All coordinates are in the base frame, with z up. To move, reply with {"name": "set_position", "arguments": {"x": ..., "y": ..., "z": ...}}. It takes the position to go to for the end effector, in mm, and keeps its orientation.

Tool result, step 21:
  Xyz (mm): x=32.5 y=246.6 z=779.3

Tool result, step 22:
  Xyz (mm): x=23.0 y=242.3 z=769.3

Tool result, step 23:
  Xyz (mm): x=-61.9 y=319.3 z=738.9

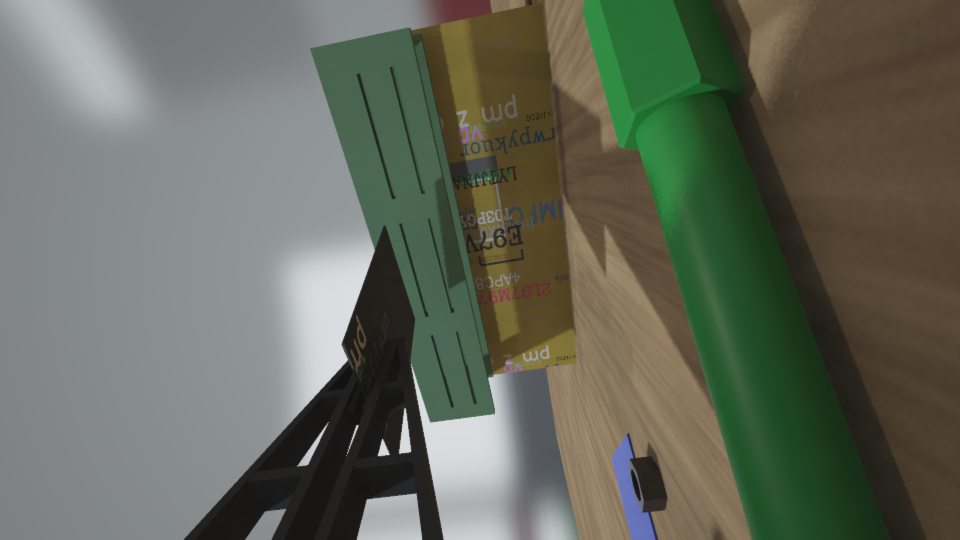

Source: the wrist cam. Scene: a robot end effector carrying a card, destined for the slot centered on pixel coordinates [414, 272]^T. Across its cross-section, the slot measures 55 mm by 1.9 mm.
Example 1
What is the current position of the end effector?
x=-61.9 y=319.3 z=738.9
